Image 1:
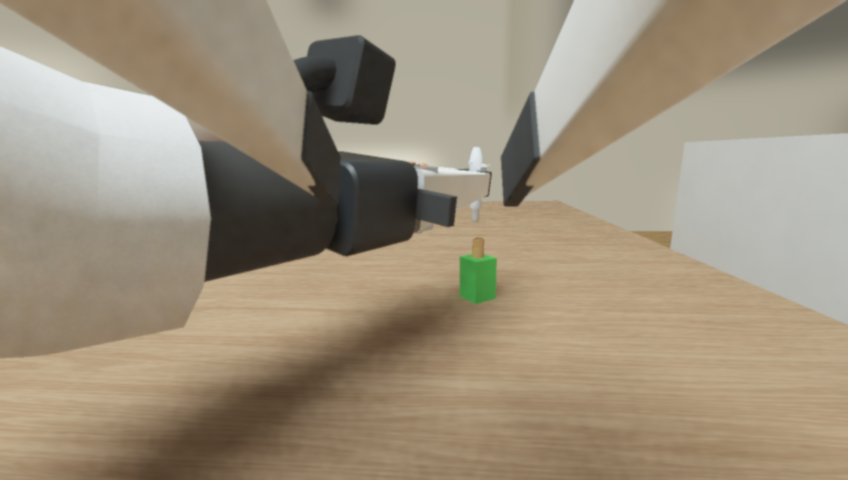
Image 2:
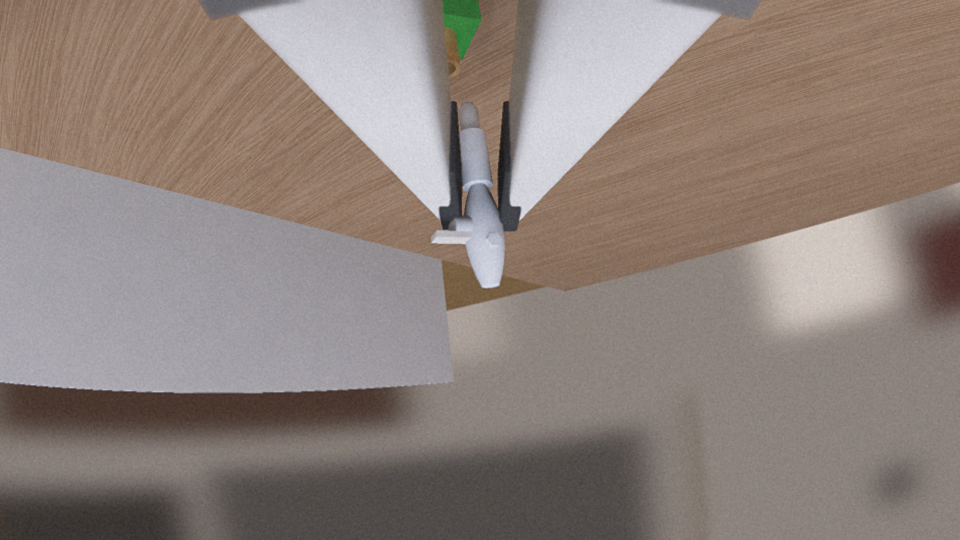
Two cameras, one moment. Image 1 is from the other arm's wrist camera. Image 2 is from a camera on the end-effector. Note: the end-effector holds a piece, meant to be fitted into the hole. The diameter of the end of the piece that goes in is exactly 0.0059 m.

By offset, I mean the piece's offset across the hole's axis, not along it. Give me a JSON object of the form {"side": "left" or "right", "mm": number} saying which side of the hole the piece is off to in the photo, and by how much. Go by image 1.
{"side": "left", "mm": 2.3}
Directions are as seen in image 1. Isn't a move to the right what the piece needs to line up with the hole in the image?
Yes
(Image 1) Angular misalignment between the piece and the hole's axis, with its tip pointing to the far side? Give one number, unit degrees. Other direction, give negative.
0
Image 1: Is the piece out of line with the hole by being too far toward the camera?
No
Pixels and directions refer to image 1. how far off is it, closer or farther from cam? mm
farther, 6.8 mm
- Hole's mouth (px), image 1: x=478, y=238
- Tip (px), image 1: x=475, y=222
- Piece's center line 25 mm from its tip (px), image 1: x=476, y=189
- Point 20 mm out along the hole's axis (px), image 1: x=478, y=212
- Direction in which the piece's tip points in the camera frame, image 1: [0.02, 0.98, 0.22]
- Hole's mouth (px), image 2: x=445, y=69
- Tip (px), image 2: x=467, y=105
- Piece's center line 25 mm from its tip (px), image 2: x=476, y=176
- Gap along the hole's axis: 11.7 mm
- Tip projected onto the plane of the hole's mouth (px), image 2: x=463, y=76
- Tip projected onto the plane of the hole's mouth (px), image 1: x=475, y=236
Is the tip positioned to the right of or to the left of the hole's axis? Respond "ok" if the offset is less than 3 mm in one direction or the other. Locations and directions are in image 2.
Right
